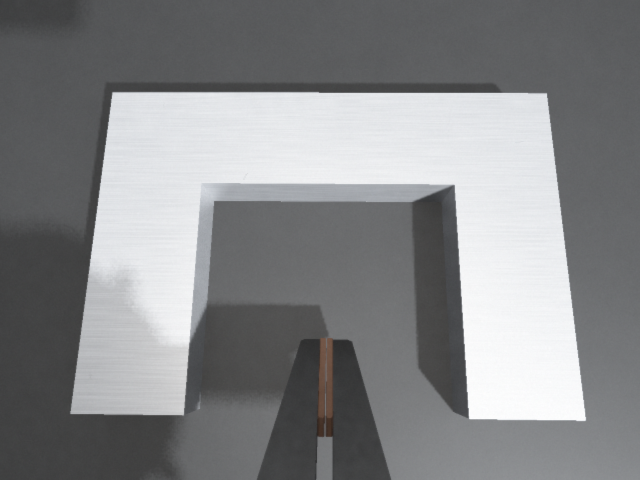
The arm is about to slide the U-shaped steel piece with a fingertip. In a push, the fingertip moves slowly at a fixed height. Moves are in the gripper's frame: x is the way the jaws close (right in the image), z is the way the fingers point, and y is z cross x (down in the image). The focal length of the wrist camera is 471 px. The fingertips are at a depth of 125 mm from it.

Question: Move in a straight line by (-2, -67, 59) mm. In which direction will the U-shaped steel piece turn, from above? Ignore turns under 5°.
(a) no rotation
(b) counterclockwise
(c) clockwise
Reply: a
